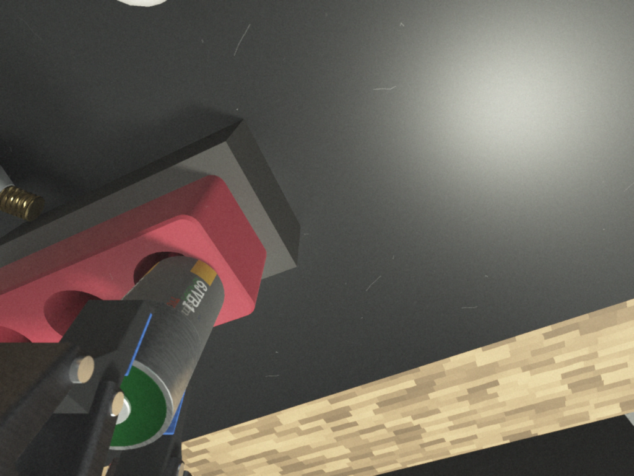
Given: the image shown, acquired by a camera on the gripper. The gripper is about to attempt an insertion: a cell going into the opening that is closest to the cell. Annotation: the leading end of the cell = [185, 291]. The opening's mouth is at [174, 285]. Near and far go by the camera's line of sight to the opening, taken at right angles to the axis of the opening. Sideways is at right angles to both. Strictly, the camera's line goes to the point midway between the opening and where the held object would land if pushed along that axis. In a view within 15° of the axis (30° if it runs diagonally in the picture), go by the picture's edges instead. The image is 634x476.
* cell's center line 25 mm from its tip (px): [162, 325]
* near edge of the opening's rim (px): [189, 256]
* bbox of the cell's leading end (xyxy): [145, 255, 224, 325]
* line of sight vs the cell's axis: 34°
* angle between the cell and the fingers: 23°
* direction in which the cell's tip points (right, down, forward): [-0.02, -0.34, 0.94]
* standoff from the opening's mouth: 4 mm
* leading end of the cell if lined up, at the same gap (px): [171, 291]
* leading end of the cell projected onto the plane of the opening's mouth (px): [188, 285]

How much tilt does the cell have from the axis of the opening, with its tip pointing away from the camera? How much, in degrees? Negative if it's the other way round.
10

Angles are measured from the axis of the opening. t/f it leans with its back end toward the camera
true

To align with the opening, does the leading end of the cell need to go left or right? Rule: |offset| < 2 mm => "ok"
left

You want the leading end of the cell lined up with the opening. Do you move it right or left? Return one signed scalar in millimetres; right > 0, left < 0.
-5

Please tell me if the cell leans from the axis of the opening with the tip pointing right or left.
right

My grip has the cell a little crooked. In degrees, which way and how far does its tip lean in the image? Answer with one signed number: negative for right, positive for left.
-4°
